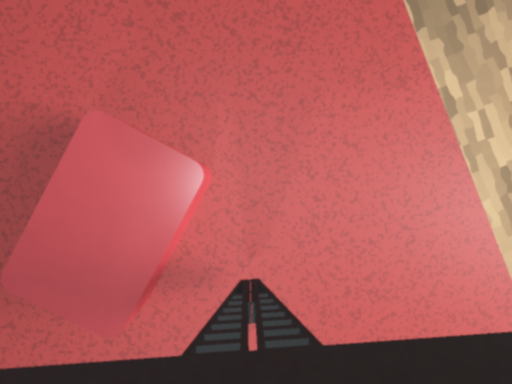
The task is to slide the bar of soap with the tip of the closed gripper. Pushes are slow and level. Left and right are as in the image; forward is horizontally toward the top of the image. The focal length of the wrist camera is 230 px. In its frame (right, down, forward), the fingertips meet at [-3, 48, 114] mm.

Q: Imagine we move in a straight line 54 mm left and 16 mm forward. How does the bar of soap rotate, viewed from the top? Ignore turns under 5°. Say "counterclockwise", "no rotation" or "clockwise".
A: clockwise
